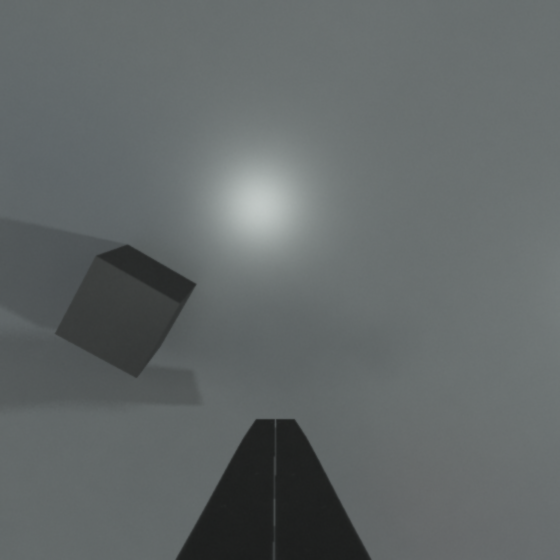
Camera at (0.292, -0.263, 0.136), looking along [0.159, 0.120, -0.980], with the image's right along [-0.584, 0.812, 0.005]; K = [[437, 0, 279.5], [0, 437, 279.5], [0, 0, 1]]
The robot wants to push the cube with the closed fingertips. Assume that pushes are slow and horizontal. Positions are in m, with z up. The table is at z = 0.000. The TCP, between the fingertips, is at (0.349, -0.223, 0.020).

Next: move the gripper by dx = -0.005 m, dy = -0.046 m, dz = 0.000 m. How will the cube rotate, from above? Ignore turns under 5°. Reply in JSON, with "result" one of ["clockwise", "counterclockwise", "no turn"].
{"result": "no turn"}

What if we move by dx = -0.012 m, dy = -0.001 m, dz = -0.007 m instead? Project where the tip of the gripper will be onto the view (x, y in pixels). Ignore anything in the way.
(295, 390)

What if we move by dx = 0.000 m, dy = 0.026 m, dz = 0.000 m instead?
(345, 479)

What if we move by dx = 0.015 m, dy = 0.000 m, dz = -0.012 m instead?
(248, 448)
